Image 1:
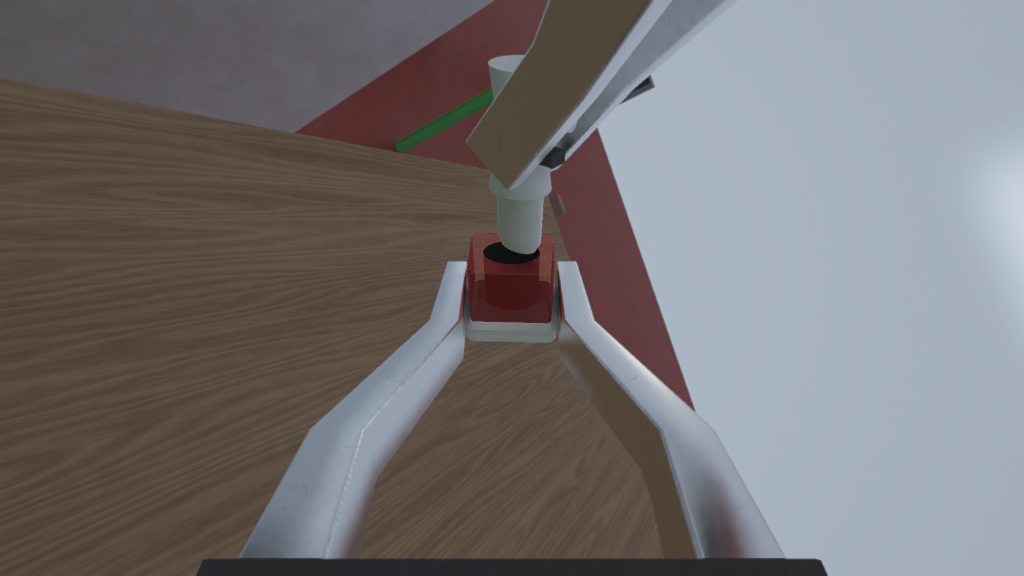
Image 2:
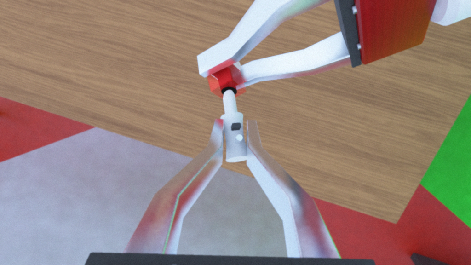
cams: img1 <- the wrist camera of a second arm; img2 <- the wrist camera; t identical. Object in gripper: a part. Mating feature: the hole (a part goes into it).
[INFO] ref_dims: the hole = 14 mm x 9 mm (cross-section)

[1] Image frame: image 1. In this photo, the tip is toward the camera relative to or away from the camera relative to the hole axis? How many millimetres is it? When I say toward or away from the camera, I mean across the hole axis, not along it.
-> away, 0.3 mm

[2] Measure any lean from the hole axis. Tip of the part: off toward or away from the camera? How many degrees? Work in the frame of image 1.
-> Toward, 6.9°

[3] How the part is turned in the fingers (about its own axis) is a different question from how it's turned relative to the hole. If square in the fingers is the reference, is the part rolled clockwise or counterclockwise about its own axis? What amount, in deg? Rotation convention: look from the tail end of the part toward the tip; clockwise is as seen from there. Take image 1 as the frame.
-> clockwise, 8.9°

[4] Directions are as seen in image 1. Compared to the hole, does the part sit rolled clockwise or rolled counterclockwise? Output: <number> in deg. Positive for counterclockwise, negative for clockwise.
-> -36.9

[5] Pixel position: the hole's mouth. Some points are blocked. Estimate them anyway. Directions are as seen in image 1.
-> (511, 252)

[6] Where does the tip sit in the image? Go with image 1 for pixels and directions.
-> (518, 245)

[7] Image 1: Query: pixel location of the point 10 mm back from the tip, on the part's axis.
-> (519, 208)

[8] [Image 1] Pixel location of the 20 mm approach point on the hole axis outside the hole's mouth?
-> (511, 182)

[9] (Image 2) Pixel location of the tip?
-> (228, 93)

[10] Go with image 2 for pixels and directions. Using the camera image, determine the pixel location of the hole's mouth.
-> (229, 91)

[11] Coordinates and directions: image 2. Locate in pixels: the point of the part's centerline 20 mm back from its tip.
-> (232, 123)

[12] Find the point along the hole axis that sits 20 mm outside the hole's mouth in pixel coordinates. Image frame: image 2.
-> (237, 119)

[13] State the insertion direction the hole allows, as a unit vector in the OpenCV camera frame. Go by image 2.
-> [-0.25, -0.91, 0.34]

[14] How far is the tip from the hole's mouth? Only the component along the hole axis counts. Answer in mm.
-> 1.9 mm

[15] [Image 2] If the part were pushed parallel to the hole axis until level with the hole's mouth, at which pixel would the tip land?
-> (227, 91)

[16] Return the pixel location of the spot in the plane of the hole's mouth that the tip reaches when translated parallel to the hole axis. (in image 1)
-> (518, 251)

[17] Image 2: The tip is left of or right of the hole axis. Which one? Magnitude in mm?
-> left, 0.9 mm

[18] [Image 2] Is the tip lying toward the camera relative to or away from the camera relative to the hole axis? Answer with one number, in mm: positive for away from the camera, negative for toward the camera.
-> -1.4
